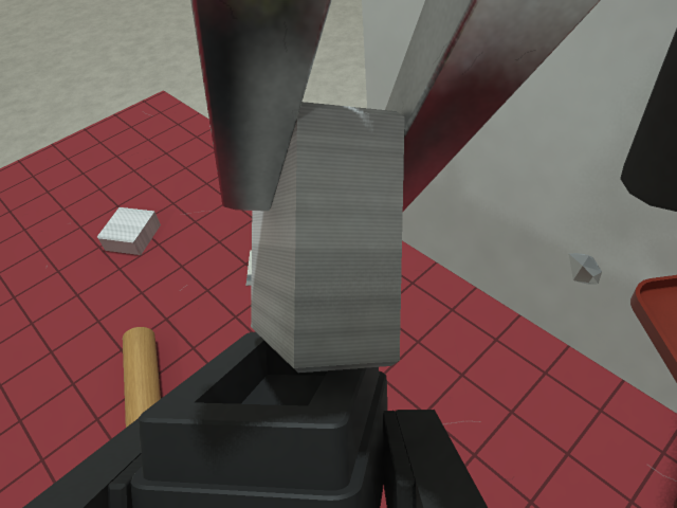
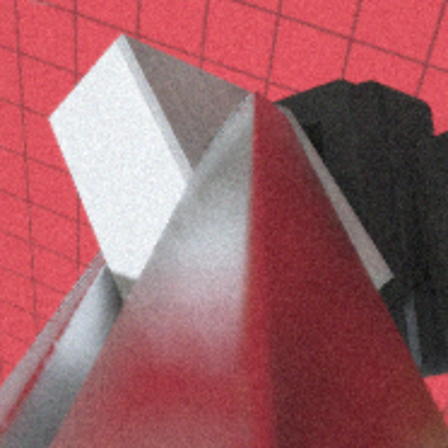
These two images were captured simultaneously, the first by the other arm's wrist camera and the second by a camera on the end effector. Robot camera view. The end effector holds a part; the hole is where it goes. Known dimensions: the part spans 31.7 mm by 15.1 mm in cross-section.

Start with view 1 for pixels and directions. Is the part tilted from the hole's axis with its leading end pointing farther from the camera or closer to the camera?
Closer
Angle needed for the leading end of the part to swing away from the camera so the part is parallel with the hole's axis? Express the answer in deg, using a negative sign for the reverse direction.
4
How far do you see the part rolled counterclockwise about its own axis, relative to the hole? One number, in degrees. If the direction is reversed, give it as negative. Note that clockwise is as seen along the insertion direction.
29
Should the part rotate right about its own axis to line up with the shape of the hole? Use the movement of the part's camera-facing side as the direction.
No
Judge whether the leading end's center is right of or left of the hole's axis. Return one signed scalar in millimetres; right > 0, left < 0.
5.3
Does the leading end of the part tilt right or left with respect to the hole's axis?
Left
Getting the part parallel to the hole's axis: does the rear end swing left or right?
Left
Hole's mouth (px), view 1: (282, 365)
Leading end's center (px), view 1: (314, 346)
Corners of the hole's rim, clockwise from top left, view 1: (193, 402), (265, 338), (345, 339), (308, 405)
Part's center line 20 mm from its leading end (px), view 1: (316, 223)
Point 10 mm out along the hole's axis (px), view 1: (279, 305)
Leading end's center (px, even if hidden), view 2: (305, 221)
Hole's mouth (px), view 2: (290, 235)
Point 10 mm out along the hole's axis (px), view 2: (247, 231)
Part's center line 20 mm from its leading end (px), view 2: (215, 197)
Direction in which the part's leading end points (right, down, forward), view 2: [0.56, 0.19, 0.80]
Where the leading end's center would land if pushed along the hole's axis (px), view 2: (316, 222)
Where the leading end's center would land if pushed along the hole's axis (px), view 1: (315, 364)
